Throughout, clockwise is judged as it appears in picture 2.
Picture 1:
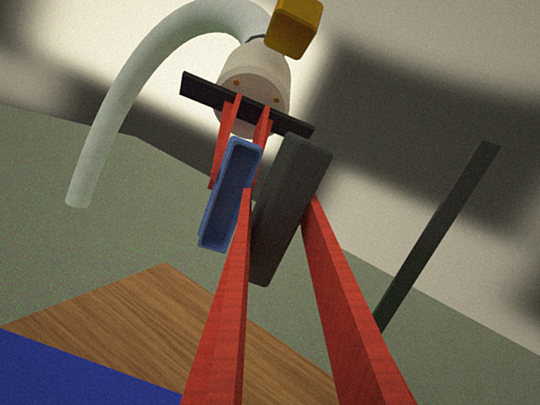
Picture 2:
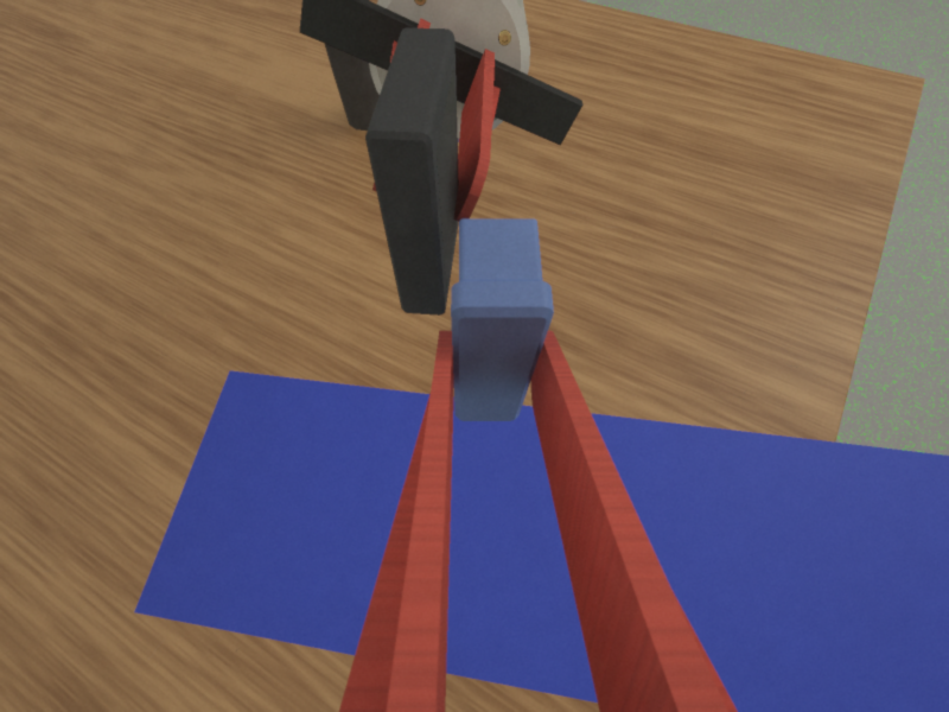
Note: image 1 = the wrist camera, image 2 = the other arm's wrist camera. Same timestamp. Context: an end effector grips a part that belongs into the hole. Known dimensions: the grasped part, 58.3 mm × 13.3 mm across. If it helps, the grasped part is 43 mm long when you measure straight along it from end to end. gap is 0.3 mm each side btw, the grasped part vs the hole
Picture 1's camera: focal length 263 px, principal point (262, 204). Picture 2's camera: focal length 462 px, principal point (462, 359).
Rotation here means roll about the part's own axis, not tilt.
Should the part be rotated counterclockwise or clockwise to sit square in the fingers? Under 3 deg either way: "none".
Clockwise

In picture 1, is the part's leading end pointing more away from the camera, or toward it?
Away
